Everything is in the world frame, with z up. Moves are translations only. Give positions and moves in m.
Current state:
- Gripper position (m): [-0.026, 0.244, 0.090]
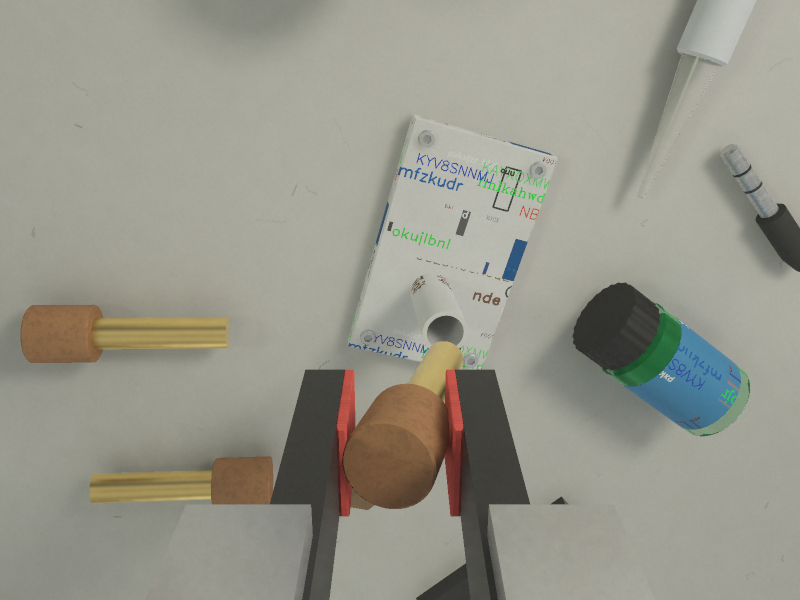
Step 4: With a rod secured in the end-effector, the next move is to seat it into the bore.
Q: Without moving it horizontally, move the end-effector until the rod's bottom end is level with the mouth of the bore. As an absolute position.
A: [-0.026, 0.244, 0.073]
